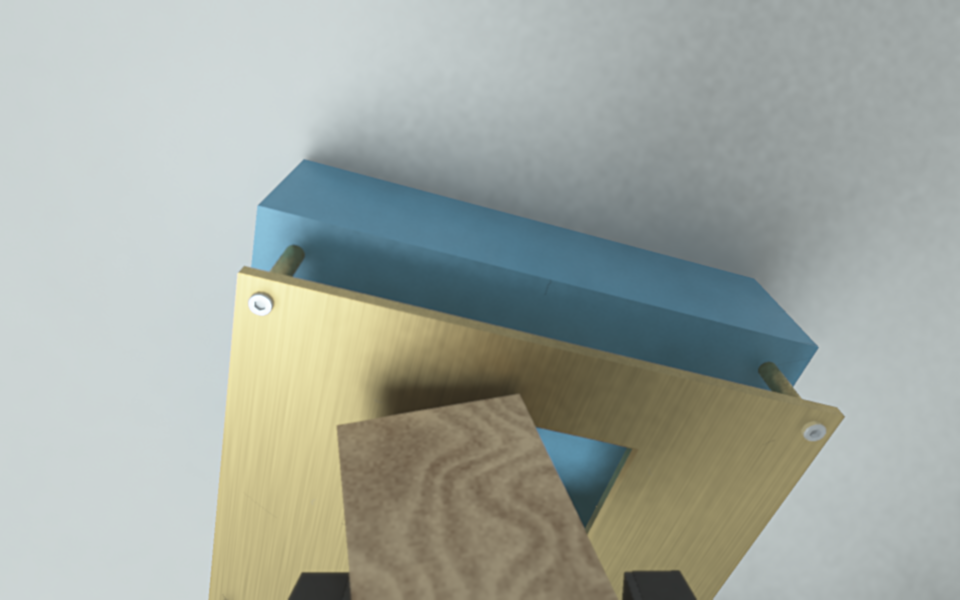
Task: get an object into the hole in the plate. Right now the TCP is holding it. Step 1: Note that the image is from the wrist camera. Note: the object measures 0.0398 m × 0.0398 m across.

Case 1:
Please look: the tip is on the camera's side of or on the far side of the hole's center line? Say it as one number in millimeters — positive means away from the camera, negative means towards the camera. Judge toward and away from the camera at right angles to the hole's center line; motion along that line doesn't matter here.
-15
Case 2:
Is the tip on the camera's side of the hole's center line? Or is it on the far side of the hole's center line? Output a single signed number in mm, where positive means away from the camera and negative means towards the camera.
-15
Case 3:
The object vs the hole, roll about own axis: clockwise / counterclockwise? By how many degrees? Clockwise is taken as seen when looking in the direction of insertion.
15° counterclockwise
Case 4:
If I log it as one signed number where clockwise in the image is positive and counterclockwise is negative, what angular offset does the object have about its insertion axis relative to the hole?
-15°
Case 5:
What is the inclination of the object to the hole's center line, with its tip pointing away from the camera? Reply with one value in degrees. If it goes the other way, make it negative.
-5
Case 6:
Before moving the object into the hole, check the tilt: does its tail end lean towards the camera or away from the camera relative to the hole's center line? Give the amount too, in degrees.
5° away
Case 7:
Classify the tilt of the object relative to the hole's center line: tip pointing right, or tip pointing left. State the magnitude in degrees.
15° left
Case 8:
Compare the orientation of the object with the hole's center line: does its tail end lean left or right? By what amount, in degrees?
15° right
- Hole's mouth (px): (529, 493)
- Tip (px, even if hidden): (432, 468)
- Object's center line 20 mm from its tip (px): (451, 541)
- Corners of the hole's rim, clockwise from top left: (474, 417), (633, 451), (577, 558), (435, 531)
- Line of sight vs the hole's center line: 46°
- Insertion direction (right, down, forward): [0.00, -0.48, 0.88]
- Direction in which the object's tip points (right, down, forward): [-0.26, -0.53, 0.81]
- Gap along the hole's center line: 6 mm
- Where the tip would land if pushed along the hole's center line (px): (434, 450)
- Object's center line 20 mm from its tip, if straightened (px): (426, 539)
